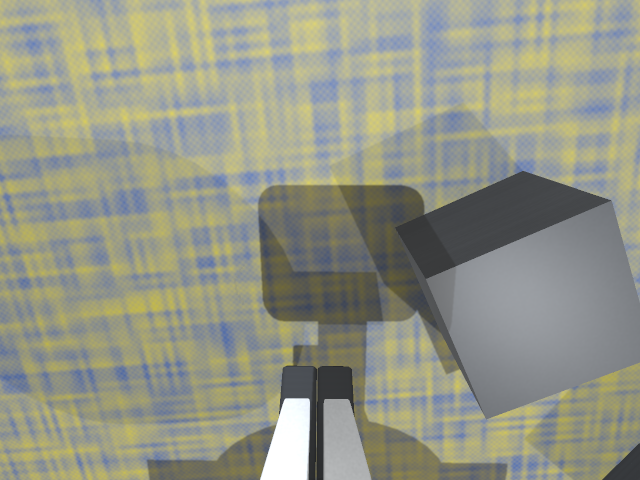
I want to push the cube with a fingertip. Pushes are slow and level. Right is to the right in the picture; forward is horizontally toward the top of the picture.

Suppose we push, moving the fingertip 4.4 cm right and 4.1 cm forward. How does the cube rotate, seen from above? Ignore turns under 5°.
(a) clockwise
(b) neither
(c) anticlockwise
a
